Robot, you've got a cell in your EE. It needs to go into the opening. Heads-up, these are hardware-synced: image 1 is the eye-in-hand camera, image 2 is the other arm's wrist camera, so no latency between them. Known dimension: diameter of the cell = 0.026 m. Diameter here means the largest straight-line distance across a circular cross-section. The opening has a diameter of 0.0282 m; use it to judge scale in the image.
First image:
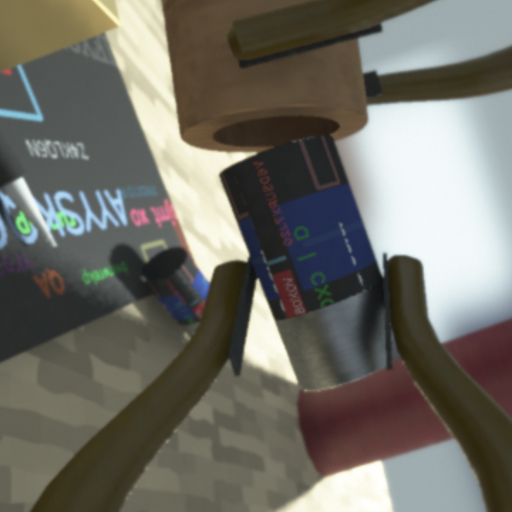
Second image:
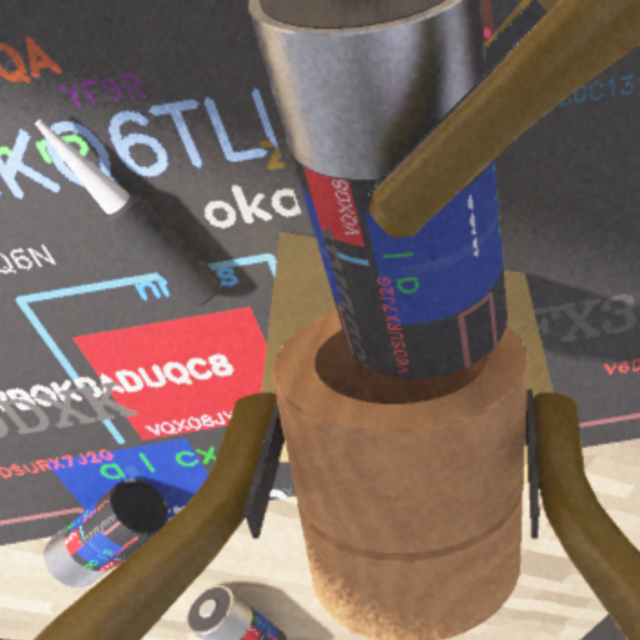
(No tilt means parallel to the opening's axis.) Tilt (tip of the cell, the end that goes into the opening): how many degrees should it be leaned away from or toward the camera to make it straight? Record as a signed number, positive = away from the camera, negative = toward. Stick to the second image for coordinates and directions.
-12°
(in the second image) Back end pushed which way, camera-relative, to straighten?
Away from the camera.
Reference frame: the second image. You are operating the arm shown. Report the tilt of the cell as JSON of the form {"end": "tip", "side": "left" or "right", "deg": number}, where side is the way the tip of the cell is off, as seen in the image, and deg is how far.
{"end": "tip", "side": "right", "deg": 6}
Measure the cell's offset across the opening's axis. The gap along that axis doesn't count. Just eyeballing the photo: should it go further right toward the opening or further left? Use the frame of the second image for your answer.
It should go further left.
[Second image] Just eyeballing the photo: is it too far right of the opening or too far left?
It's too far right.
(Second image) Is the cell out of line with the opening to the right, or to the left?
right
